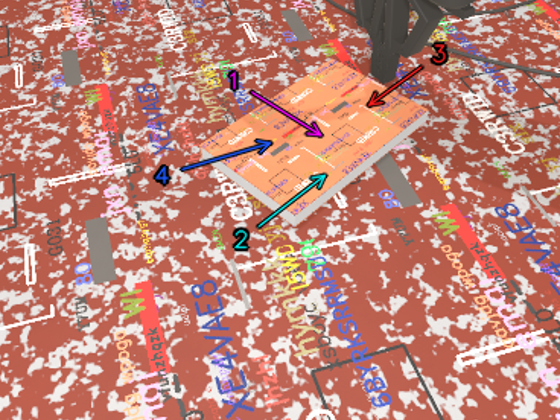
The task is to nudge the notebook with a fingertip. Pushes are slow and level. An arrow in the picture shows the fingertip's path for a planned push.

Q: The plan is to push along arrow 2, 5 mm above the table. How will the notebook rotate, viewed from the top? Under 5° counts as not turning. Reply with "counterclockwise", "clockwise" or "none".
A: counterclockwise
